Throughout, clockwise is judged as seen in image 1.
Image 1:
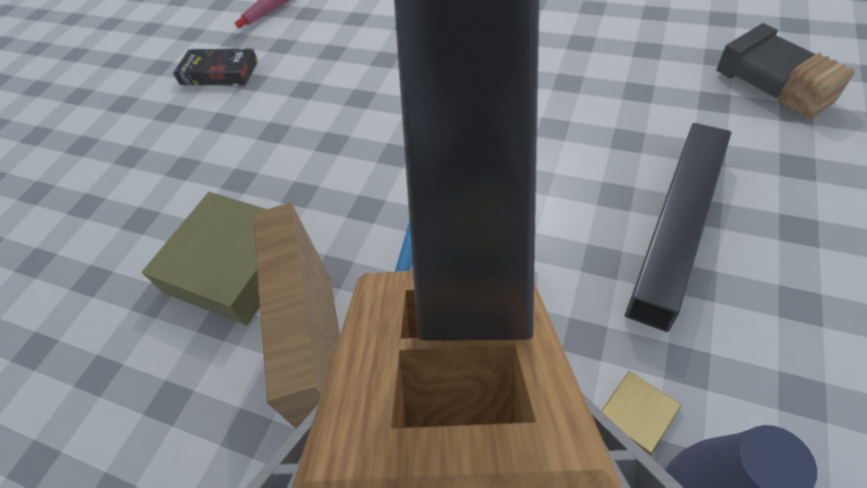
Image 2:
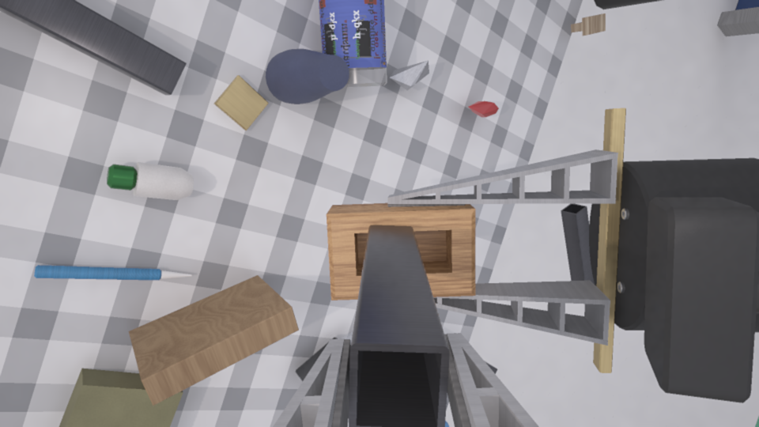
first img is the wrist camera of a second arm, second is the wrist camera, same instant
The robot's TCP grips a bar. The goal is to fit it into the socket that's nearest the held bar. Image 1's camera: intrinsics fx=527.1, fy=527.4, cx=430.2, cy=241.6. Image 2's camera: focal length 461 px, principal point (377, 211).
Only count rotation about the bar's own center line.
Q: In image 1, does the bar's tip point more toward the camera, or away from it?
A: Away

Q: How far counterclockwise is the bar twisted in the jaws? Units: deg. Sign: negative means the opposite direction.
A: -5

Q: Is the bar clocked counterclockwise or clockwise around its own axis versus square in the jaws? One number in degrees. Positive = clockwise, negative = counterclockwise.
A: 5
